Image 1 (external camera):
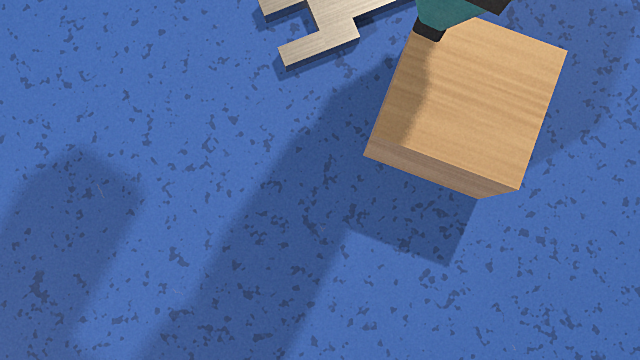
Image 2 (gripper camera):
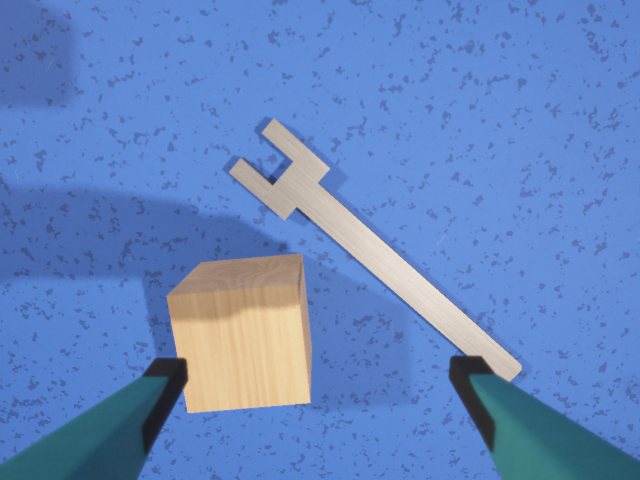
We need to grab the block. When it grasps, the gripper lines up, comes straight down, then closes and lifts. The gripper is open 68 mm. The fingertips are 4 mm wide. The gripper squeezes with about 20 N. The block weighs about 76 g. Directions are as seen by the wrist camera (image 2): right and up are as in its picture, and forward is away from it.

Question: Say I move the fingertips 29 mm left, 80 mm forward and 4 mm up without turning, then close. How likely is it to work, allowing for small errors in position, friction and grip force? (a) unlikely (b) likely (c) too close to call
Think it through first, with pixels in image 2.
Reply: Open fingertips: [181, 306] and [330, 305]
Their height above the table: 22 mm
Way in: clear.
The fingers overlap it by 26 mm from their tips.
Width at the pads: 50 mm
Once gripped, the pads press on it head-on.
Weight: about 76 g
Center of mass: [250, 325], 9 mm horizontally from the middle of where it's gripped
The pads can hold that.
Answer: b

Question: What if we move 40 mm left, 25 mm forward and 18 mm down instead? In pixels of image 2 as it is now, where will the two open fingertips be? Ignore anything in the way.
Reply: [89, 400] and [299, 398]

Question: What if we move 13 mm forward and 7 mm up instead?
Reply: [202, 333] and [434, 331]
